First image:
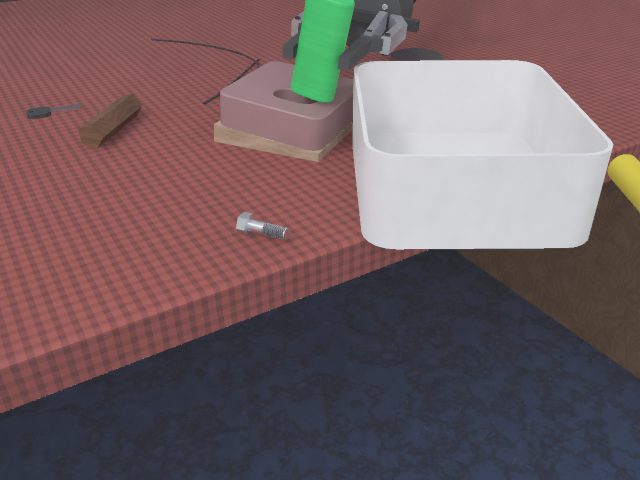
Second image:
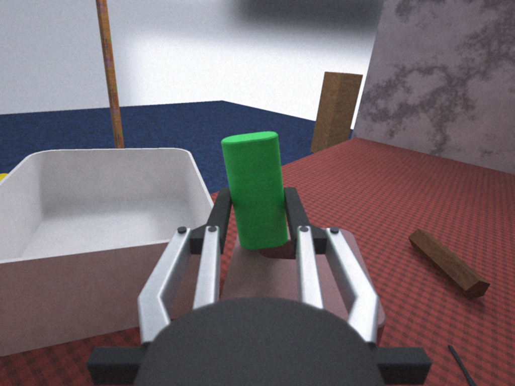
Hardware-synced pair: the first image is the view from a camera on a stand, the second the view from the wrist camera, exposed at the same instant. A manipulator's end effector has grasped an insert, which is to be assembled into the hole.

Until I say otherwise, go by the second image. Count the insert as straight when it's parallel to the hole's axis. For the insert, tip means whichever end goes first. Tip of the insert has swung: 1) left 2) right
2

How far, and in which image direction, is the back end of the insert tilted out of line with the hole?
7° to the left

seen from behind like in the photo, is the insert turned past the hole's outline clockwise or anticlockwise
anticlockwise

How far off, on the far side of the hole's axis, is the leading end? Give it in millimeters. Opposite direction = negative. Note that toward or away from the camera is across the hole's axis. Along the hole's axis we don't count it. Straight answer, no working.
0.8
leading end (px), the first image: (312, 93)
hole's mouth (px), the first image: (295, 95)
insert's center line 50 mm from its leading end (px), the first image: (324, 30)
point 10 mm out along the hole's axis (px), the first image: (296, 83)
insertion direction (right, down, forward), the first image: [-0.08, 0.81, 0.58]
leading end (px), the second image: (263, 241)
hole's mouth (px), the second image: (283, 248)
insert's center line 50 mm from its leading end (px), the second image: (254, 175)
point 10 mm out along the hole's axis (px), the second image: (284, 236)
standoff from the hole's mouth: 5.2 mm
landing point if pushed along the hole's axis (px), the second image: (263, 247)
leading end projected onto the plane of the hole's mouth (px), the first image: (311, 100)
